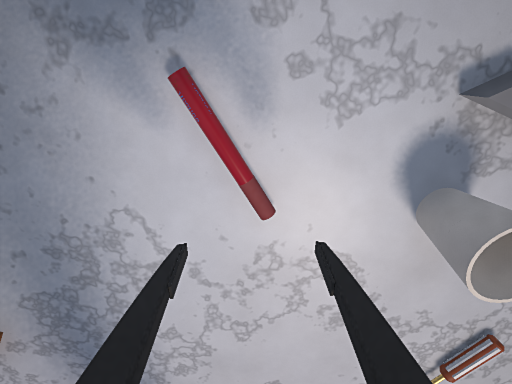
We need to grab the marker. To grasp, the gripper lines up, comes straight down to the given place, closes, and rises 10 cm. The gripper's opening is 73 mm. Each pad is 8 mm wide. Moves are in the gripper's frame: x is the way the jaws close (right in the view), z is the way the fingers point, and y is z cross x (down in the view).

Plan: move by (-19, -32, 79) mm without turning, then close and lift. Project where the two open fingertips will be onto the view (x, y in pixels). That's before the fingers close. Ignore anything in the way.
(180, 155) and (273, 154)

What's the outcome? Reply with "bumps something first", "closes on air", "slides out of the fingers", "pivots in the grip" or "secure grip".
closes on air

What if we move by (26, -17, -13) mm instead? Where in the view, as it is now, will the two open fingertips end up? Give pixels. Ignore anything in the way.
(231, 234) and (374, 232)
